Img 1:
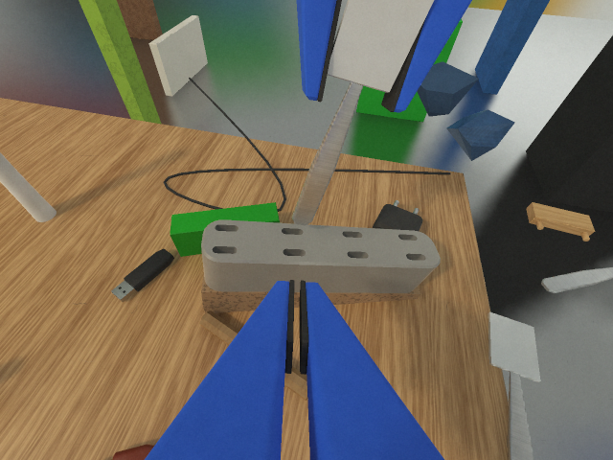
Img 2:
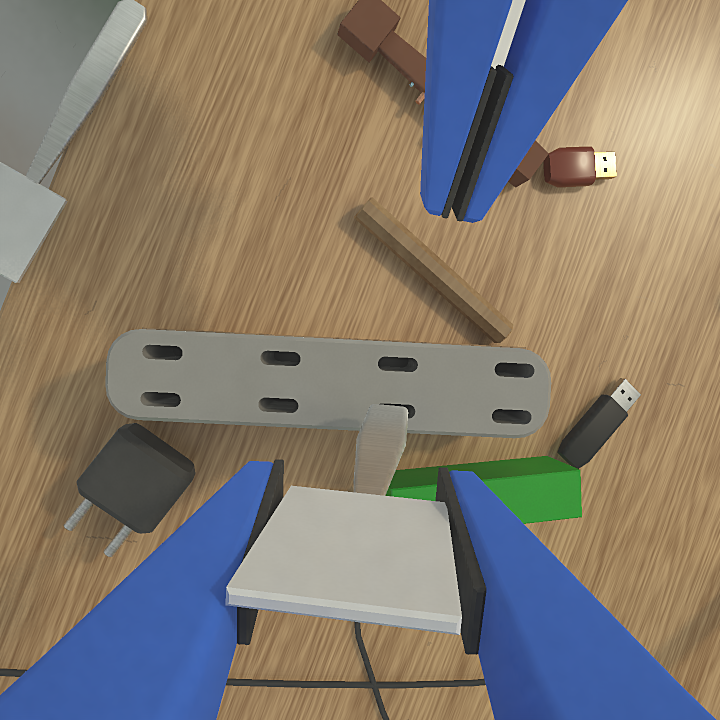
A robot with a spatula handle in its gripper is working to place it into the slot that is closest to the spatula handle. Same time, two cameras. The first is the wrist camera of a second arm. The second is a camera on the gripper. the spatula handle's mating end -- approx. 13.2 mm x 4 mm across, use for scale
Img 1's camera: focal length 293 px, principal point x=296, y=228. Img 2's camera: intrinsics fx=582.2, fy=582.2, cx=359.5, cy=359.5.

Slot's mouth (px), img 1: x=292, y=231
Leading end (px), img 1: x=300, y=223
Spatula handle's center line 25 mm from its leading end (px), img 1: x=312, y=192
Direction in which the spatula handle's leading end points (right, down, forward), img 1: [-0.28, 0.69, 0.66]
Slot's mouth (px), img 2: x=395, y=411
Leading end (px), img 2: x=388, y=408
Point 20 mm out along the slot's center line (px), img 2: x=399, y=418
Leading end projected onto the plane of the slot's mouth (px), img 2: x=387, y=405
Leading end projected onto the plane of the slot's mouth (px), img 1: x=297, y=233
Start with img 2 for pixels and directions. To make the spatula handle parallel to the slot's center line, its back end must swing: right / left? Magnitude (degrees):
6.3° right
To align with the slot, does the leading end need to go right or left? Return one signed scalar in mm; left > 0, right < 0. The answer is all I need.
-2.9
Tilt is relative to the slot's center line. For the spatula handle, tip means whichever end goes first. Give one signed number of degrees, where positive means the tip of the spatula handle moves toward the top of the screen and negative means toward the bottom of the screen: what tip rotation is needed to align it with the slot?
-5.0
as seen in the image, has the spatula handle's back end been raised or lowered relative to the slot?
it's been lowered.
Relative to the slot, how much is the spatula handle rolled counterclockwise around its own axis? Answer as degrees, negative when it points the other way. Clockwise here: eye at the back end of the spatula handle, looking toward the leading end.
-1.7
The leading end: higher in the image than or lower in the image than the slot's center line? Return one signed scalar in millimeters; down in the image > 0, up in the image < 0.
-2.1
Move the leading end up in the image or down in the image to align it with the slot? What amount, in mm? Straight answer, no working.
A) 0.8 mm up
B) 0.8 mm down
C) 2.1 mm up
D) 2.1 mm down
D
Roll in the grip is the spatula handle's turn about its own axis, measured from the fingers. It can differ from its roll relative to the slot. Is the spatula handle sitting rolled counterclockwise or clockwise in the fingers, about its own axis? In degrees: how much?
1.4° clockwise
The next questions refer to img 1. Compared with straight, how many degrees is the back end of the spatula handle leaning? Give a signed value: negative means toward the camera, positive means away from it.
+6.9°
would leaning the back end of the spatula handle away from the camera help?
no
